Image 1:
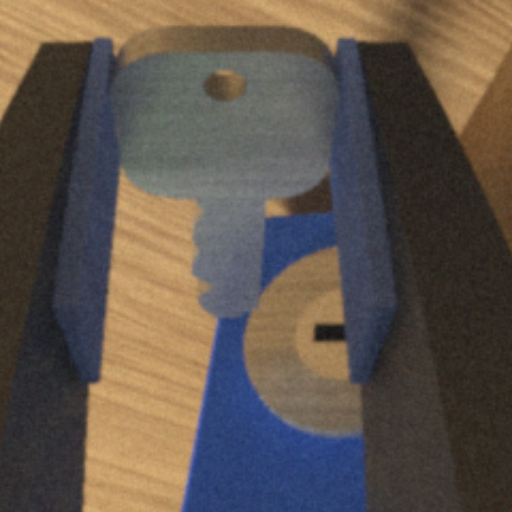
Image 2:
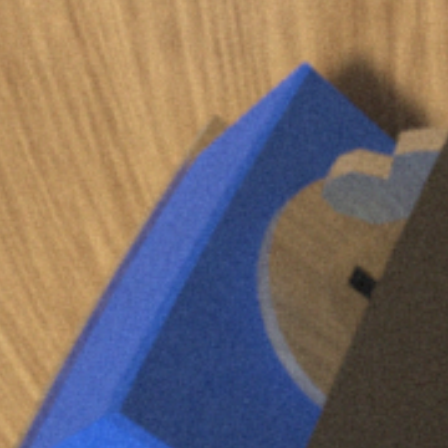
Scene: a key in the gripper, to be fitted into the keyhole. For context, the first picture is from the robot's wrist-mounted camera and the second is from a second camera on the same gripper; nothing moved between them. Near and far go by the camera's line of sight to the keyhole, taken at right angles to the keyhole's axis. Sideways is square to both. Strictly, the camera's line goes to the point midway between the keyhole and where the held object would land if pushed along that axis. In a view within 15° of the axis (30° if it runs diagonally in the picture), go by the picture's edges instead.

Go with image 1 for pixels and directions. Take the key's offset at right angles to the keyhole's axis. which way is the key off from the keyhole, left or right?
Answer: left
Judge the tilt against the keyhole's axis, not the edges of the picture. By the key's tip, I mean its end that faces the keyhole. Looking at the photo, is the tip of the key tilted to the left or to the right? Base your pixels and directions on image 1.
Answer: To the left.
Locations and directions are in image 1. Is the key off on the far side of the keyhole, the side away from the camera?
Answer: Yes
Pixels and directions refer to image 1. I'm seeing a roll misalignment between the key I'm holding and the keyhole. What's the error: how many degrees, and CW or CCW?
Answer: 9° CCW
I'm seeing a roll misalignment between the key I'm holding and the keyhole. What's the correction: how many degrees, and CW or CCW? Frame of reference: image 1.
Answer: 9° CW
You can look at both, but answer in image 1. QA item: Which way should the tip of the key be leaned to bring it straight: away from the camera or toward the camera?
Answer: The tip should be leaned 8° toward the camera.
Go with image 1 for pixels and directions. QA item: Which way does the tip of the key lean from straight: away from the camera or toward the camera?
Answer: The tip leans 8° away from the camera.
